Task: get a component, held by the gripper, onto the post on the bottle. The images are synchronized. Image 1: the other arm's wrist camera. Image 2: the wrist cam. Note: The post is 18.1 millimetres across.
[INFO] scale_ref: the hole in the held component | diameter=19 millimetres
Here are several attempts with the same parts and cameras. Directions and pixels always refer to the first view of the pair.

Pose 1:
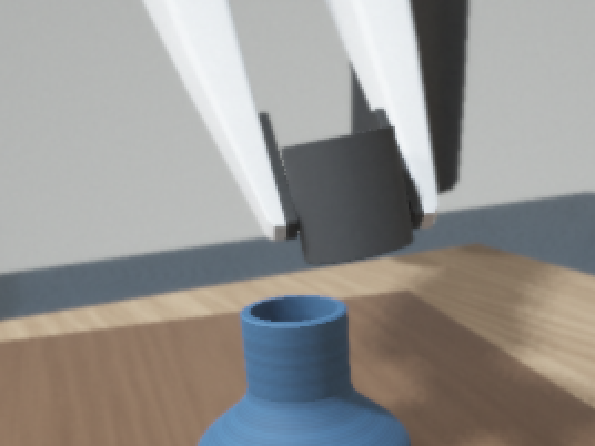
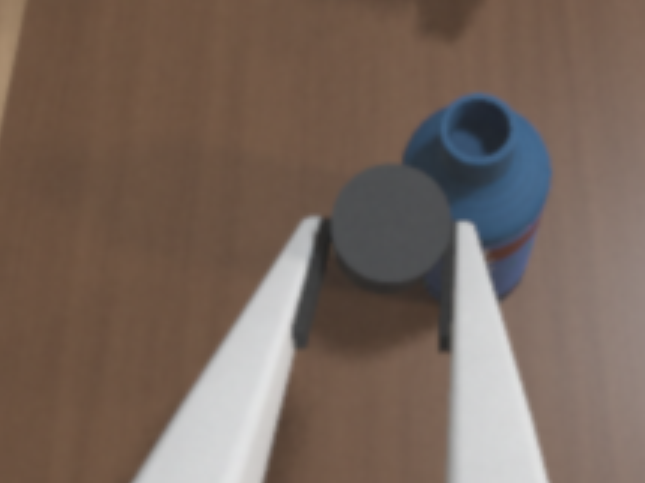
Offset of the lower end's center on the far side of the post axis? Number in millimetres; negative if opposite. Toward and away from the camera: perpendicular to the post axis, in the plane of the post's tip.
32

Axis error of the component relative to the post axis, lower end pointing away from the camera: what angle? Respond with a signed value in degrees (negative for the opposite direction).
-5
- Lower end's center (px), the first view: (359, 251)
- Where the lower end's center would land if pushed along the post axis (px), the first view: (360, 261)

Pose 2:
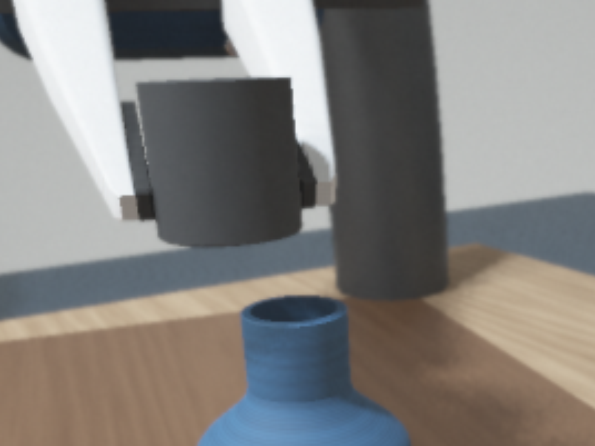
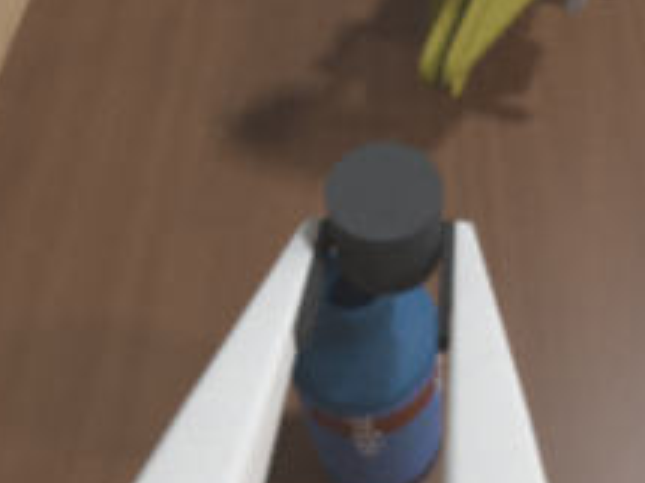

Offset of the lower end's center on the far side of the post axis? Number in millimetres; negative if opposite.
-2

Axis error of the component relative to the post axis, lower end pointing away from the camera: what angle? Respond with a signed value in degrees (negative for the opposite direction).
-1
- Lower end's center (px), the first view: (231, 232)
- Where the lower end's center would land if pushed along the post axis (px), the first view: (239, 315)

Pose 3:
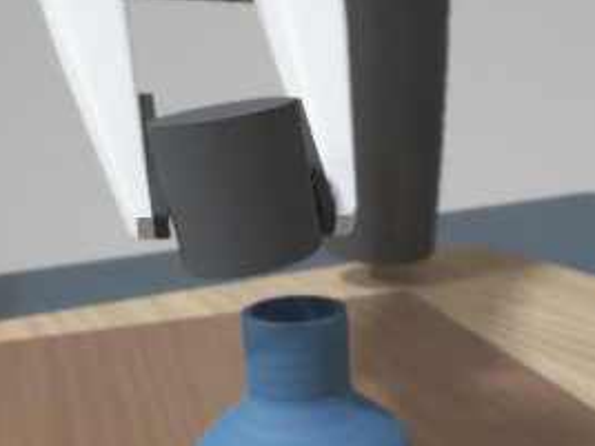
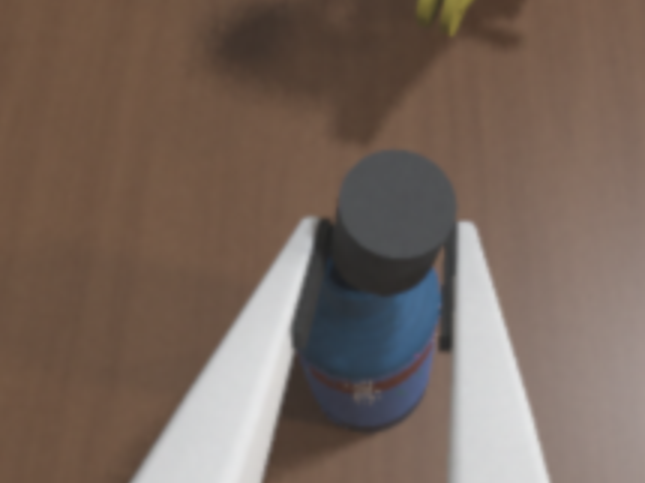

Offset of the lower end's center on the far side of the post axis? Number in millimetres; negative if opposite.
-1

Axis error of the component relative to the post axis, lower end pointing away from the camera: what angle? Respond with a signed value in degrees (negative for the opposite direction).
2
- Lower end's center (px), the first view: (254, 255)
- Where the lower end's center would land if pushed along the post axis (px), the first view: (259, 312)
